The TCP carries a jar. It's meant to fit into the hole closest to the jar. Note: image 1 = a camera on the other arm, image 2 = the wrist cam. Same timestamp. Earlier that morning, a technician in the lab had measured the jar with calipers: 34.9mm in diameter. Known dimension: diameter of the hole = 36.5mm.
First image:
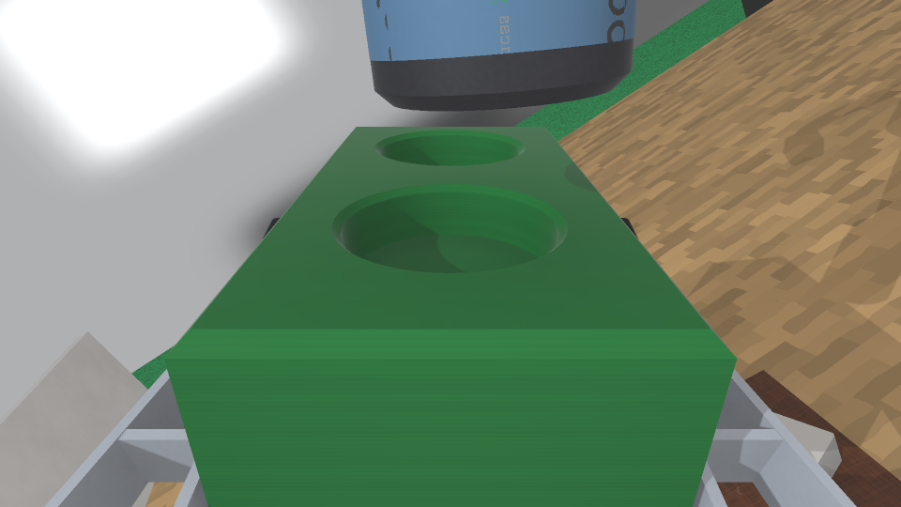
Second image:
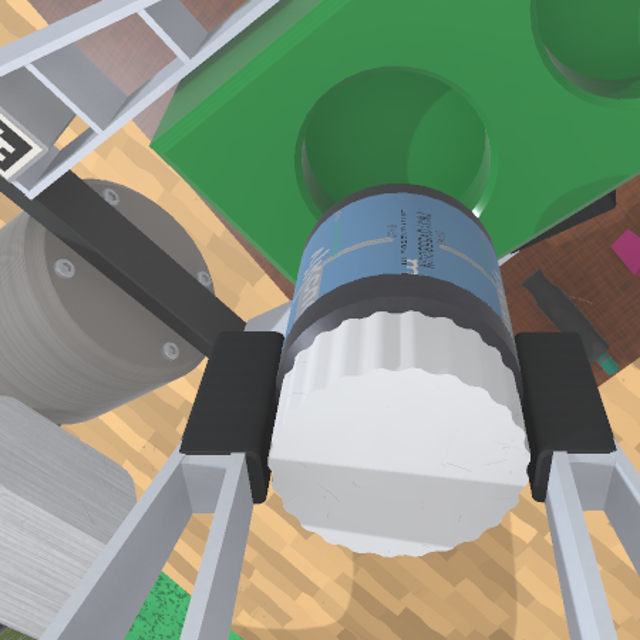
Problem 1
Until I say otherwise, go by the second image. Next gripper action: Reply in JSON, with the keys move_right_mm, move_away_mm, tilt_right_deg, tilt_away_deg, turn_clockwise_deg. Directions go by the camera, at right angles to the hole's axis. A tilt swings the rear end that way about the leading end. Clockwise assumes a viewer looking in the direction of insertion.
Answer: {"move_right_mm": 0.4, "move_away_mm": -8.9, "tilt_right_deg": 1, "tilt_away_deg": 5, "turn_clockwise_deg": 0}
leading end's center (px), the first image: (500, 92)
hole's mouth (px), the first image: (449, 219)
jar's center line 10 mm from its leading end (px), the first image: (496, 14)
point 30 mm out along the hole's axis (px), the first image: (449, 23)
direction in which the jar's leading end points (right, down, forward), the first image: [0.08, 0.91, 0.40]
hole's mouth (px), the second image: (397, 169)
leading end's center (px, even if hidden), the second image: (399, 270)
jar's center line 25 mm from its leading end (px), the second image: (400, 351)
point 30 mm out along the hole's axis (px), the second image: (401, 255)
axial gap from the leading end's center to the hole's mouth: 21.2 mm
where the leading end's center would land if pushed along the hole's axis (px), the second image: (397, 210)
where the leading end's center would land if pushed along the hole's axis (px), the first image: (494, 231)

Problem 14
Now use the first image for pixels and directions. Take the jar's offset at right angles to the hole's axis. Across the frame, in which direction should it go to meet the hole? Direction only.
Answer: left

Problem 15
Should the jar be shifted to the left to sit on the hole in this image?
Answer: Yes

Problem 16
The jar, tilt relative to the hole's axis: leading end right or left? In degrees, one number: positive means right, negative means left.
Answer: 5

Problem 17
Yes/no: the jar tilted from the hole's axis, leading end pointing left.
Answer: no
